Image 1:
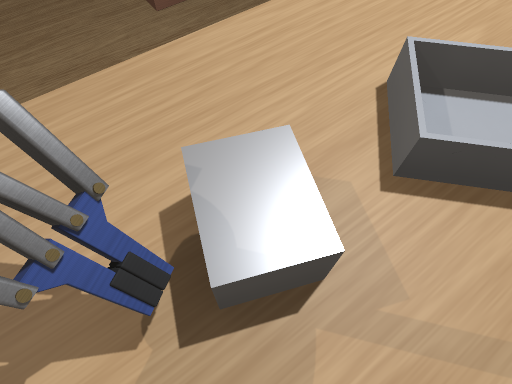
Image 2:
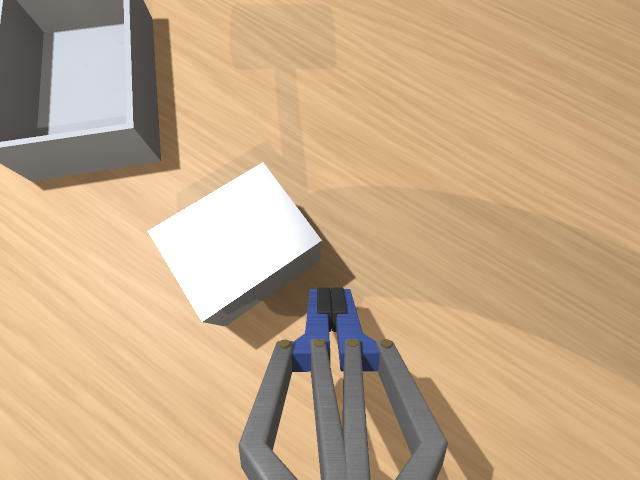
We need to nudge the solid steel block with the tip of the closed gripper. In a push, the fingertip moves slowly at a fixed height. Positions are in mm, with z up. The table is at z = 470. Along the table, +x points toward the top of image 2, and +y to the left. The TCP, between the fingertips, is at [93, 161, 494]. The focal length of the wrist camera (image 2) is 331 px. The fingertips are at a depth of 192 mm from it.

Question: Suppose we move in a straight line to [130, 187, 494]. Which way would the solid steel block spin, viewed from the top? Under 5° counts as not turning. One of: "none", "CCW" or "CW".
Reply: CCW

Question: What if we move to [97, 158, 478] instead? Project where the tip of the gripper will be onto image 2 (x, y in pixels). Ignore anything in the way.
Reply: [333, 293]

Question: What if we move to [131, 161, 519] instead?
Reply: [331, 220]

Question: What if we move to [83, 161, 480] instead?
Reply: [329, 316]

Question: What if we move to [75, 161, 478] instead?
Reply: [329, 330]

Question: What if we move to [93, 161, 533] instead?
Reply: [335, 285]
